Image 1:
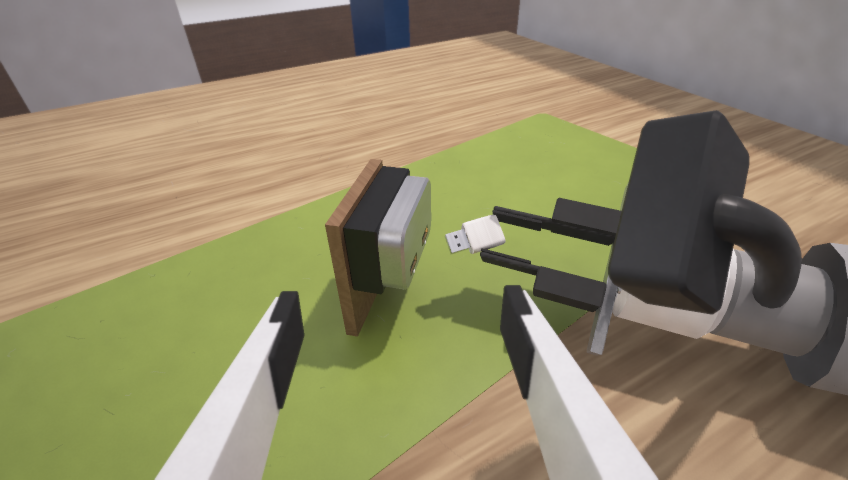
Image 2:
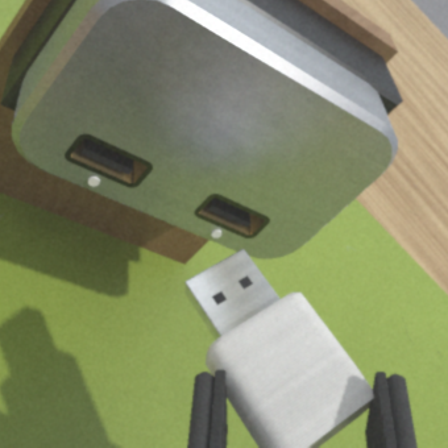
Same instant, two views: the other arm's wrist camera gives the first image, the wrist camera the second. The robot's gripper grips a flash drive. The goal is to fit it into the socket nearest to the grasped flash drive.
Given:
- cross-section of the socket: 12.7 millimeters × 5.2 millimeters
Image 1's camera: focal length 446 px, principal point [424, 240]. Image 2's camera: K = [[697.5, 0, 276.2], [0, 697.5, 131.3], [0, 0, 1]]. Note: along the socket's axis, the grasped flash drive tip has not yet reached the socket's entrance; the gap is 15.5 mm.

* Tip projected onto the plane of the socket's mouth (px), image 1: [422, 241]
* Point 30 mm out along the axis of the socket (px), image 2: [249, 351]
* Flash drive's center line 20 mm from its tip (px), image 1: [479, 235]
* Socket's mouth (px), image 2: [232, 216]

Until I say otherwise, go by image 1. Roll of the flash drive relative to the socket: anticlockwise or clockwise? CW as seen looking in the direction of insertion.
Anticlockwise
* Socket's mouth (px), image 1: [424, 235]
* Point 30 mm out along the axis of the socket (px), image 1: [473, 241]

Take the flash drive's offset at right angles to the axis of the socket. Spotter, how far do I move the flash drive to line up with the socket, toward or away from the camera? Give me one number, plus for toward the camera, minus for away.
-4.4 mm

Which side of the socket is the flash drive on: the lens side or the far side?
the lens side
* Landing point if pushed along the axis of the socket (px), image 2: [208, 206]

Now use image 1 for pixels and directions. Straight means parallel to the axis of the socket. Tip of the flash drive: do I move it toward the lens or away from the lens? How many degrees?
Away from the lens, 21°

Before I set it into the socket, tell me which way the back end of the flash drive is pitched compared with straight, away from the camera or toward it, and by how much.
Away from the camera by 21°
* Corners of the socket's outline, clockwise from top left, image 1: [427, 225], [427, 232], [422, 245], [422, 238]
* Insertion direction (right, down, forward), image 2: [-0.14, -0.64, 0.76]
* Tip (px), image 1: [447, 244]
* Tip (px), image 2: [213, 270]
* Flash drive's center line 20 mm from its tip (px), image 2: [280, 365]

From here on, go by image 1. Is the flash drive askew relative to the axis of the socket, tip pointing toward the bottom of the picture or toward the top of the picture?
Down

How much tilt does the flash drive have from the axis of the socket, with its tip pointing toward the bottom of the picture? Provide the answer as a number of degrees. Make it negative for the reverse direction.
24

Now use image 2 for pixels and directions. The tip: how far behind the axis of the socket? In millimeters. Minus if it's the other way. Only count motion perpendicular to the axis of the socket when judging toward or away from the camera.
-3.6

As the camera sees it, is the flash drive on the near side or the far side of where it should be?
the near side
